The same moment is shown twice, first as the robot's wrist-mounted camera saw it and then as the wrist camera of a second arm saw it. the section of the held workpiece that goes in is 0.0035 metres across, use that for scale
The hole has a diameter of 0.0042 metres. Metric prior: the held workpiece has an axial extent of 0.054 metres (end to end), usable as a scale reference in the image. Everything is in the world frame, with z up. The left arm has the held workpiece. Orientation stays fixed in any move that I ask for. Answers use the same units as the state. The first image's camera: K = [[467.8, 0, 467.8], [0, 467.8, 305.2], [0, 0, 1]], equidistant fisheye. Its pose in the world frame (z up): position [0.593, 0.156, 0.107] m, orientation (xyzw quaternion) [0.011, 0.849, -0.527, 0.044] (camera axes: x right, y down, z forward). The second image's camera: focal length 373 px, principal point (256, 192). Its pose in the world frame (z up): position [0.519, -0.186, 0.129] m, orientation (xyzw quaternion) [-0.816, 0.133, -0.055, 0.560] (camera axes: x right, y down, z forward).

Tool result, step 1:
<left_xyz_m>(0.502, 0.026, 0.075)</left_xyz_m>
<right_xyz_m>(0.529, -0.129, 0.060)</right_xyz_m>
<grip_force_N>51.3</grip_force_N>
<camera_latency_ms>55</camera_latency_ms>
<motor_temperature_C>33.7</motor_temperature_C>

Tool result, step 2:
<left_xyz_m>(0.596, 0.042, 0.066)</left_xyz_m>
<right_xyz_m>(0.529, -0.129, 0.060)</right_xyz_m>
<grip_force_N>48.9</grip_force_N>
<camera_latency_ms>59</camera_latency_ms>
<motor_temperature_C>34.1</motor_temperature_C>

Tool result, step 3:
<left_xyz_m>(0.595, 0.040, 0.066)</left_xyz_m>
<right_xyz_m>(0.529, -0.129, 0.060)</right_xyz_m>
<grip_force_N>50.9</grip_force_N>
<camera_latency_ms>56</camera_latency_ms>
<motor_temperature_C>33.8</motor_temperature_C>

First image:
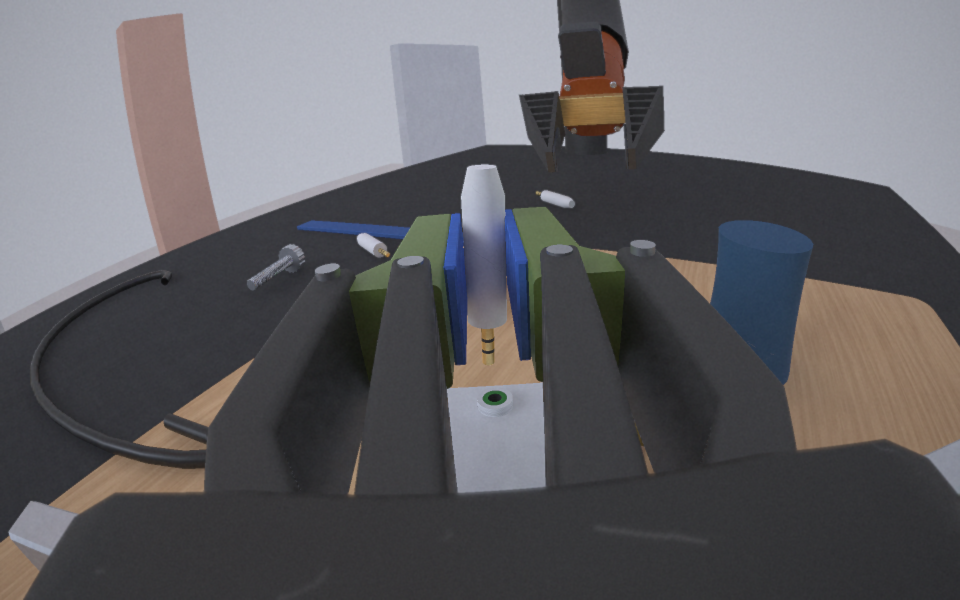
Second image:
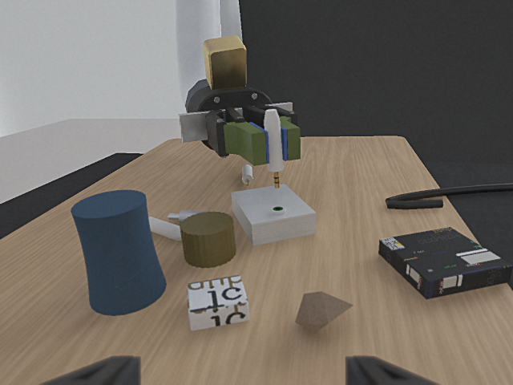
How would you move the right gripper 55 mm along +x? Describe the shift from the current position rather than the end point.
(0.055, 0.000, 0.000)
